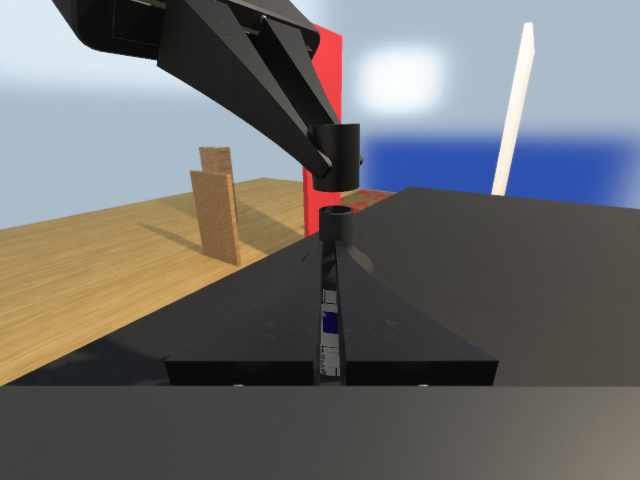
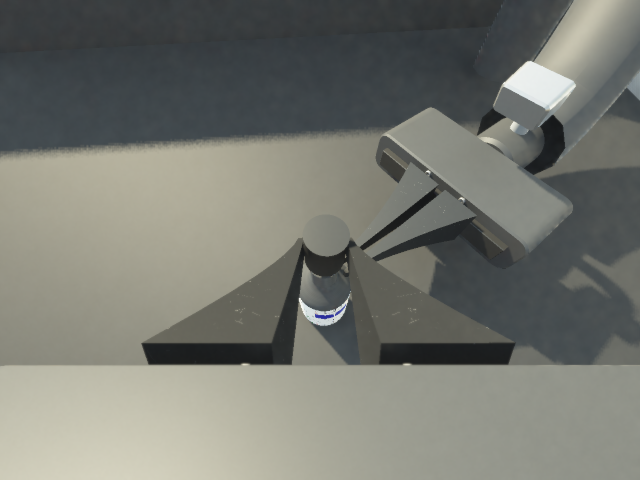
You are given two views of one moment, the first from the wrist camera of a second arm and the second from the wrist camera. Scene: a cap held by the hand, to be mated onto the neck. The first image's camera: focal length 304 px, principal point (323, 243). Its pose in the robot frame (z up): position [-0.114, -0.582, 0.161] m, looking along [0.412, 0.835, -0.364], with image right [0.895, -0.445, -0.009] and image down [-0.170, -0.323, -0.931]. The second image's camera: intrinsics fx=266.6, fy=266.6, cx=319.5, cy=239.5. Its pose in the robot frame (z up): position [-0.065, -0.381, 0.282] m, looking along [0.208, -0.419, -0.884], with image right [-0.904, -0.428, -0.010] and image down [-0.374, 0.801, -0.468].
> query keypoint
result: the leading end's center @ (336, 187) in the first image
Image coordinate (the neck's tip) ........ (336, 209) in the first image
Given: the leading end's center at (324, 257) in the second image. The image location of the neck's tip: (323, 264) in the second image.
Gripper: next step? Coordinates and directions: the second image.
It's lined up and straight, so slide it straight on.
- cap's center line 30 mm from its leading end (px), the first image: (334, 125)
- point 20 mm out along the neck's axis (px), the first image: (336, 171)
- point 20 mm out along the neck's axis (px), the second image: (324, 251)
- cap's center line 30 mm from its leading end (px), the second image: (326, 235)
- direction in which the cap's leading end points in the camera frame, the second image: [-0.02, 0.45, 0.89]
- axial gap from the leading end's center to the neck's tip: 12.0 mm
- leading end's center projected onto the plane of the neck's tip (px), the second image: (324, 265)
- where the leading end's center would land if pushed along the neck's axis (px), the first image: (335, 209)
